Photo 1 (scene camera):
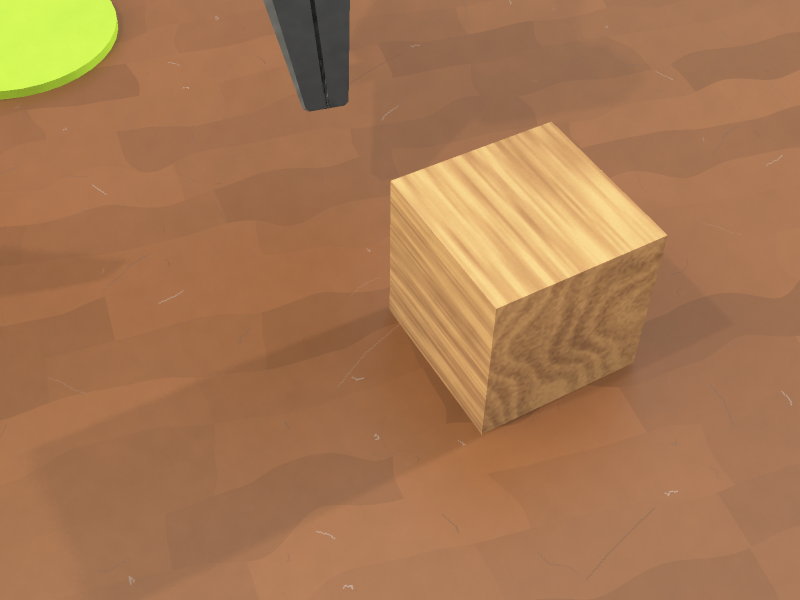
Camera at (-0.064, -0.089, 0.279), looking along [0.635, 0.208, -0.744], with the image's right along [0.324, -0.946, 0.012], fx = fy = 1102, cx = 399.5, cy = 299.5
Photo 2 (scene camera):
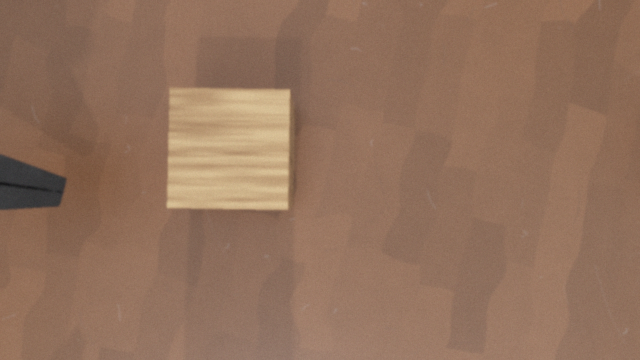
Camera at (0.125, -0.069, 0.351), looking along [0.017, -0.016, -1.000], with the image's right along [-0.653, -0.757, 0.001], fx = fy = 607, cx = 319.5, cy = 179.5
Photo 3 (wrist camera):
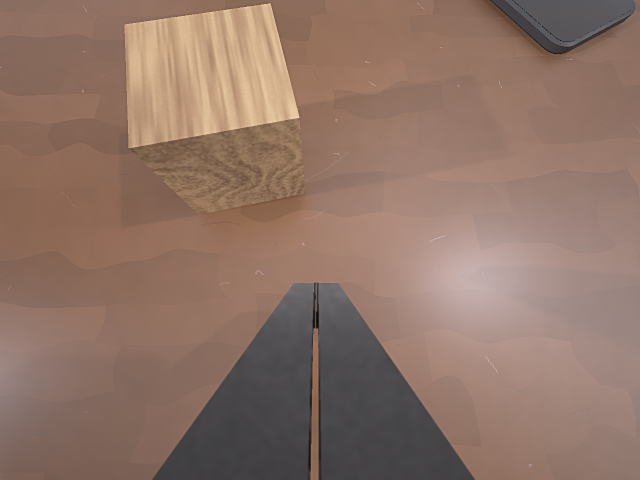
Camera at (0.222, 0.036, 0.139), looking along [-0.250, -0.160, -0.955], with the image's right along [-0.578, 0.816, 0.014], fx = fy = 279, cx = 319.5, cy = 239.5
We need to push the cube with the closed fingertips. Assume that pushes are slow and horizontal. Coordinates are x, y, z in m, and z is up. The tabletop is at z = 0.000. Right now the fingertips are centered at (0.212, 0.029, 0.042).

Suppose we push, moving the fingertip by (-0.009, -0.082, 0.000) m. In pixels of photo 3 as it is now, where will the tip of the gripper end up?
(162, 151)

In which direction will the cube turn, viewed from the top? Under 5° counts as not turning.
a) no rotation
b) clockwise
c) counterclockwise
b

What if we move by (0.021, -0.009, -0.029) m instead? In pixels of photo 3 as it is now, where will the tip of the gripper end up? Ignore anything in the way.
(271, 326)

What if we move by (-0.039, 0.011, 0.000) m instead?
(401, 222)

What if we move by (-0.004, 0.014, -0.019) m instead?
(349, 308)

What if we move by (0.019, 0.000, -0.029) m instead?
(289, 336)

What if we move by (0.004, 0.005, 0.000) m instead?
(320, 307)

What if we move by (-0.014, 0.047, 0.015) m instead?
(483, 342)

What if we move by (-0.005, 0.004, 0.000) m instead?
(333, 286)

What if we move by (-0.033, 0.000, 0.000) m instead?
(368, 216)
